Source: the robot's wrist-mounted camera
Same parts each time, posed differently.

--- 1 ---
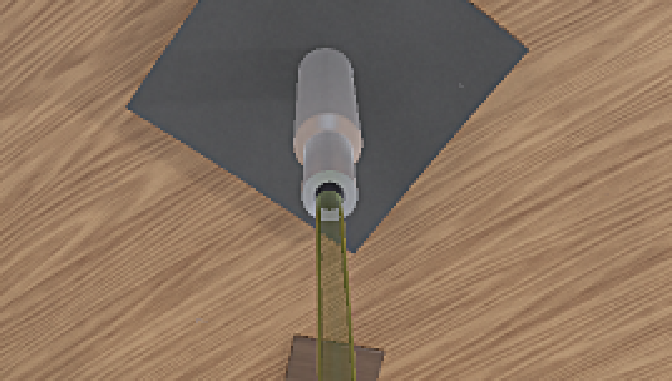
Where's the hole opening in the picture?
(329, 196)

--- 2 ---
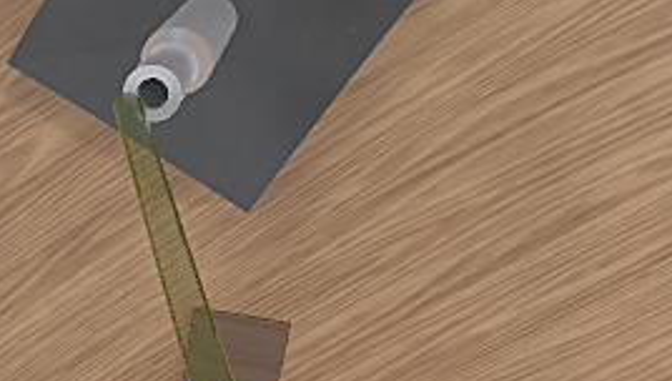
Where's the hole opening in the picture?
(152, 93)

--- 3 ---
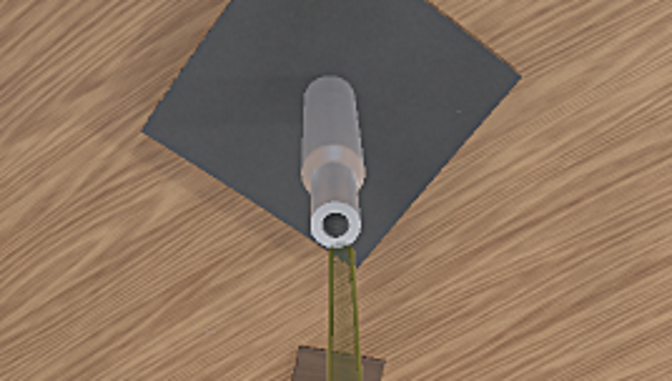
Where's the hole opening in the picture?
(335, 225)

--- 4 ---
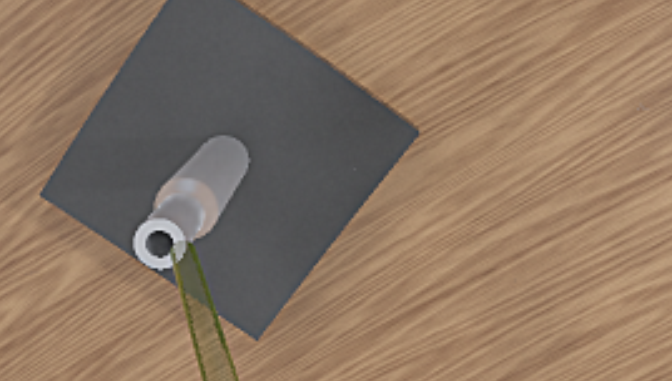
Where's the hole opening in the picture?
(159, 244)
